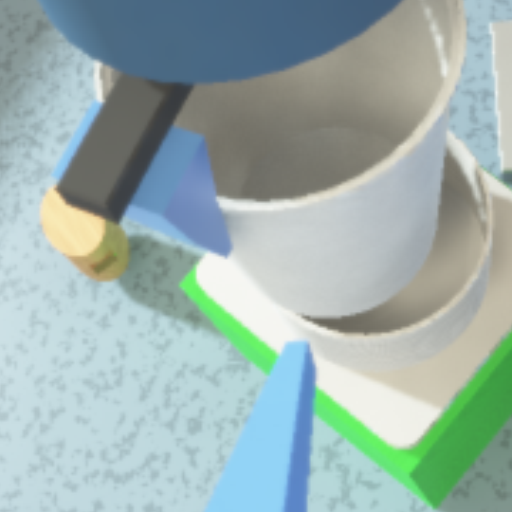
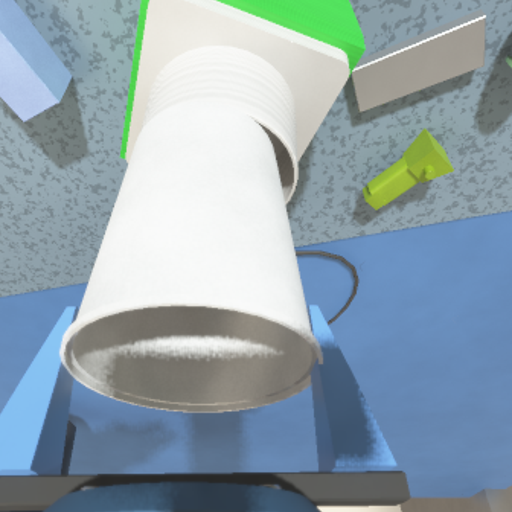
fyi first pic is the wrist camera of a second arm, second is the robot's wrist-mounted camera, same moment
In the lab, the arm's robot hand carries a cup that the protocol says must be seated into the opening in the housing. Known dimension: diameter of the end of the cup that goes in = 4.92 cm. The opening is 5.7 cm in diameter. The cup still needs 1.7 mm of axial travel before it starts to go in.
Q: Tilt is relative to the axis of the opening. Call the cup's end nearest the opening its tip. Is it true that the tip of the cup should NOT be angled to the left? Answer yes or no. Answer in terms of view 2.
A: yes

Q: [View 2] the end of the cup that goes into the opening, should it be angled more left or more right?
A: right

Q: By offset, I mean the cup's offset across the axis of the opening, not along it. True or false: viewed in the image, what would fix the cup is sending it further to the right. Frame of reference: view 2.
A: True

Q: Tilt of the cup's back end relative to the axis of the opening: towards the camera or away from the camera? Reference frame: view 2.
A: towards

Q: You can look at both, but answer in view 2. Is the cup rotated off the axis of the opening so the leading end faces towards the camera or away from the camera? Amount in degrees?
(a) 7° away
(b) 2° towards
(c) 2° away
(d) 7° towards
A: c

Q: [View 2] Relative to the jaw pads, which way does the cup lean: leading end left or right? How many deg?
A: 1° right

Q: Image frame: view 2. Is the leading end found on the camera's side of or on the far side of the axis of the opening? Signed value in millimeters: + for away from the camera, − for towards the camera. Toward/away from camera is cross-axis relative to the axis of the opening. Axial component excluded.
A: -7

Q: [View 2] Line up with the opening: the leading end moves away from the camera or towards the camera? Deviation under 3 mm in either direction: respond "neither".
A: away

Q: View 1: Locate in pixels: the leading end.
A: [332, 217]

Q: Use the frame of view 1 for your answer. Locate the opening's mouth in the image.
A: [367, 217]

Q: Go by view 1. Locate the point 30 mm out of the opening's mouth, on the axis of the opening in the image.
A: [355, 167]

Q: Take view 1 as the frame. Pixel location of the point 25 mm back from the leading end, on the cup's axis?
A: [317, 170]

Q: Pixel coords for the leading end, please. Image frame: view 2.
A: [205, 166]

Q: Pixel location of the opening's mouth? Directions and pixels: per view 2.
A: [216, 179]

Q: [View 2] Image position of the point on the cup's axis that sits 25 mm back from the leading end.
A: [202, 219]

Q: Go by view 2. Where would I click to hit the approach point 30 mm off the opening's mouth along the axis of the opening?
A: [210, 244]

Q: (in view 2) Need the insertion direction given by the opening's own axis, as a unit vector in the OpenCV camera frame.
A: [0.05, -0.87, 0.50]

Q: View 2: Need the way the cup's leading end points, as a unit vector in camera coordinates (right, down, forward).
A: [0.01, -0.85, 0.53]

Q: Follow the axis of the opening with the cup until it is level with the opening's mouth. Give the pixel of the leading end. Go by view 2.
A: [205, 163]

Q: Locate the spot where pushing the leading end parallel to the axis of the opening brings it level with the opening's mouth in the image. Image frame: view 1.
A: [333, 220]

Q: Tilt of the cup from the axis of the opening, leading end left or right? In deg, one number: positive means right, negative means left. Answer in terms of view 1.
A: 0

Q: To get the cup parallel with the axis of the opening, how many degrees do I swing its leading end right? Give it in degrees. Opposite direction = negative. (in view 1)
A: 0
